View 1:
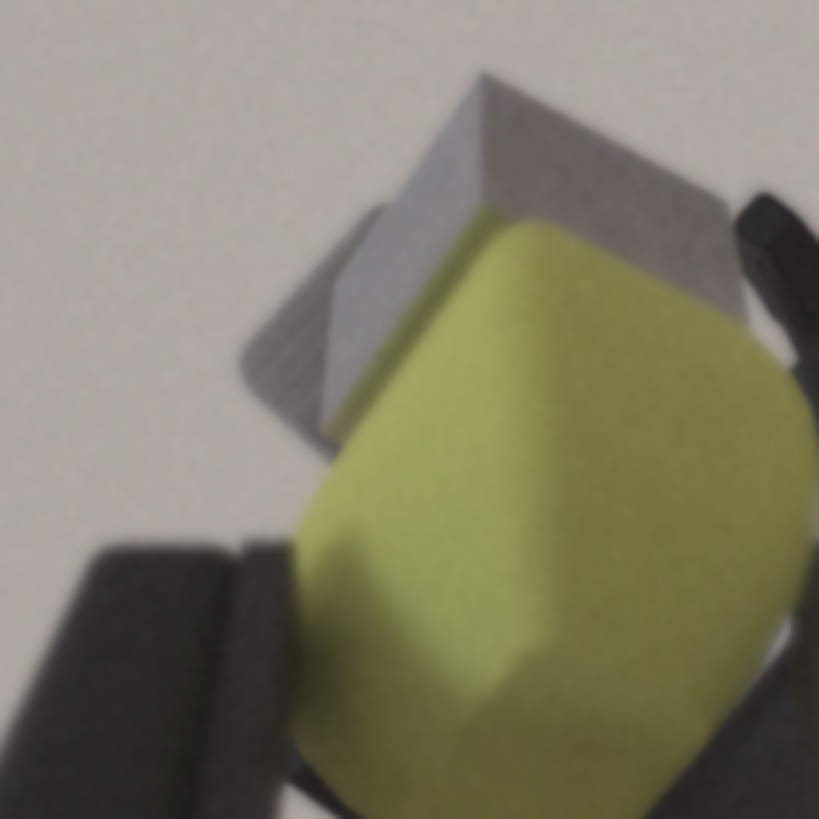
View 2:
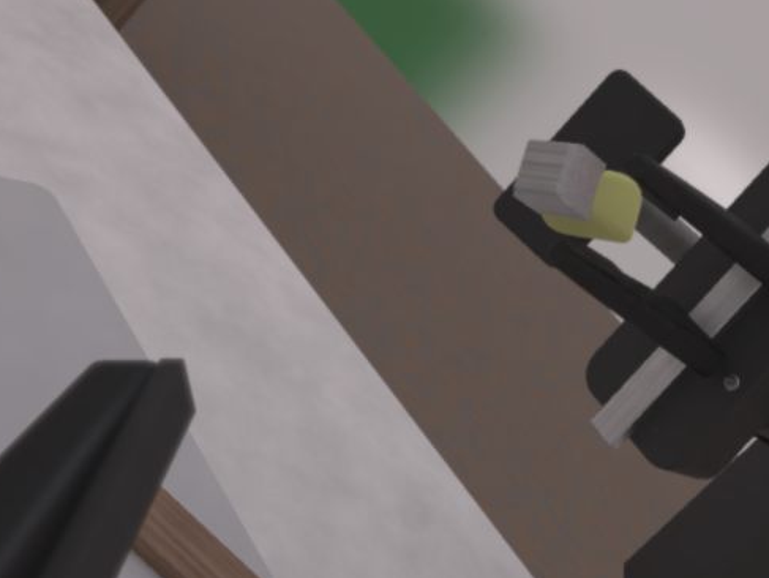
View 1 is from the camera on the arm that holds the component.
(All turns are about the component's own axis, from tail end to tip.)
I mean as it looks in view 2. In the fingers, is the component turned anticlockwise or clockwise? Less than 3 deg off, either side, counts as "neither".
Anticlockwise
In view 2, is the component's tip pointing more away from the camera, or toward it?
Toward
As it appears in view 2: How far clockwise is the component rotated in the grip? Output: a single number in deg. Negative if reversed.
-32
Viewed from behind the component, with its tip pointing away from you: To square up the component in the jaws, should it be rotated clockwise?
No
